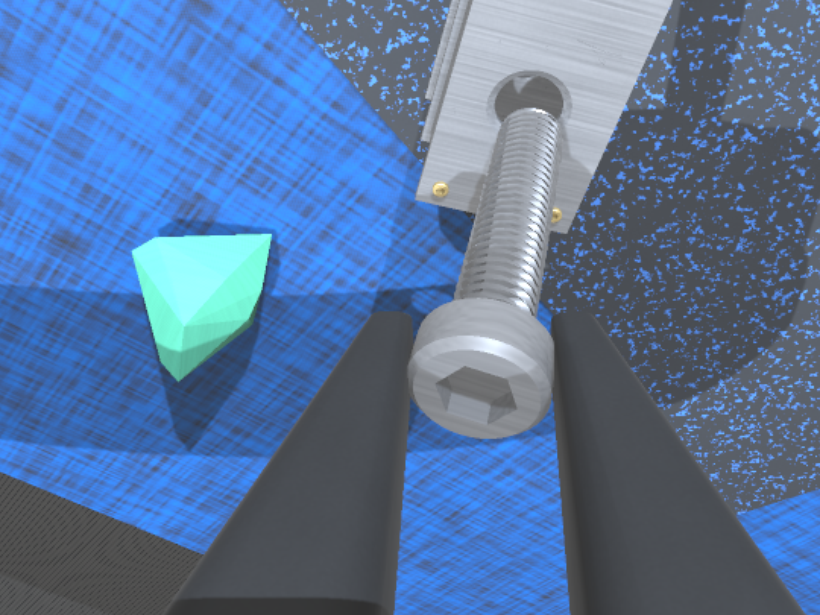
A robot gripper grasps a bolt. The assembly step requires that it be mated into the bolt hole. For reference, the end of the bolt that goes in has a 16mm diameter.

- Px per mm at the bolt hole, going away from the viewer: 3.7

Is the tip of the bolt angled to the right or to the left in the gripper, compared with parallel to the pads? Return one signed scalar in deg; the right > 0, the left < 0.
9
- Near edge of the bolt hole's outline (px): [526, 78]

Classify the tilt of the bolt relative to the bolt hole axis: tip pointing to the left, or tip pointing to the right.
Right
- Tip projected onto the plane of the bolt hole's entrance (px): [531, 132]
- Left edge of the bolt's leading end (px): [501, 135]
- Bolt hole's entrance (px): [529, 108]

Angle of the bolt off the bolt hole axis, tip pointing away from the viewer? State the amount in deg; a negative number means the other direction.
2

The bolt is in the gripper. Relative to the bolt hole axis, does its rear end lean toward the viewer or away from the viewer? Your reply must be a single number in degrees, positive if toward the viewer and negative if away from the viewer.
2
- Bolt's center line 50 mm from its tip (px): [503, 266]

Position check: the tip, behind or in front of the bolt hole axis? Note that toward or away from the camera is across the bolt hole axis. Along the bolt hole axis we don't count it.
Behind

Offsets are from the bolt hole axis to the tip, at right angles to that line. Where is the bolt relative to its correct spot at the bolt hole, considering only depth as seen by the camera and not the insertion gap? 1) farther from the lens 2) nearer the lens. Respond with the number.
1
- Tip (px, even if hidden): [531, 135]
